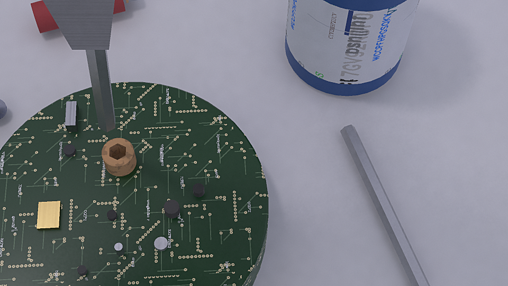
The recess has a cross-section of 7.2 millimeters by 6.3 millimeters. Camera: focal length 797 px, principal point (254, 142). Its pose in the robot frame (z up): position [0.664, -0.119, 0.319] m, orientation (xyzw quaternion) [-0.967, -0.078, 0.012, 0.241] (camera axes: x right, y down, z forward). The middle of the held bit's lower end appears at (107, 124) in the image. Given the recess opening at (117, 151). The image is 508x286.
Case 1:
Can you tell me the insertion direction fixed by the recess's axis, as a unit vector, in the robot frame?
[0.00, 0.00, -1.00]

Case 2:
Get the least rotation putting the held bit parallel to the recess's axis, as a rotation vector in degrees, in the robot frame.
[-3, -6, 0]

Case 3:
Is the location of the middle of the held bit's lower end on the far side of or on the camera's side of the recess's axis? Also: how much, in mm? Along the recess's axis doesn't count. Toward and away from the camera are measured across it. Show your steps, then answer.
Lower end at (107, 124), recess at (117, 151)
Gap along the axis ≈ 17.1 mm
Pushed straight in, it lands at (113, 146)
Its miss has a component of 6.1 px away from the camera
Scale that way ≈ 2.3 px/mm
Offset = 6.1 / 2.3 = 2.7 mm
So: far side, 2.7 mm

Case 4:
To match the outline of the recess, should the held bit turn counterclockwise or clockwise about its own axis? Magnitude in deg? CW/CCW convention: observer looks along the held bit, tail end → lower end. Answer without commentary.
0 deg

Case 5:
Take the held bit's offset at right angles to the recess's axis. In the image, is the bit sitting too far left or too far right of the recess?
Left

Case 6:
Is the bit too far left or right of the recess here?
left

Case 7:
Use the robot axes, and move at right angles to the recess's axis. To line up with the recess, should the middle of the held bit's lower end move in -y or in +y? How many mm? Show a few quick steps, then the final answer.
Move right ≈ 0.7 mm, along [0.88, 0.47, 0.00]
Move away from the camera ≈ -2.6 mm, along [-0.47, 0.88, 0.00]
y: 0.7 × 0.47 + -2.6 × 0.88 = -2.0 mm
So: -y, 2.0 mm

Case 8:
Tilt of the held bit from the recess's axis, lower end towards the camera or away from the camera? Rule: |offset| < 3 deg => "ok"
away

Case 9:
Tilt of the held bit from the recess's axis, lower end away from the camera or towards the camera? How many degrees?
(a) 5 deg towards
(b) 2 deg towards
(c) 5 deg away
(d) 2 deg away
c
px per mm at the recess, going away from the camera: 2.3
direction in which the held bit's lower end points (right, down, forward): [-0.10, 0.41, 0.91]
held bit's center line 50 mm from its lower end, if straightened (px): (83, 44)
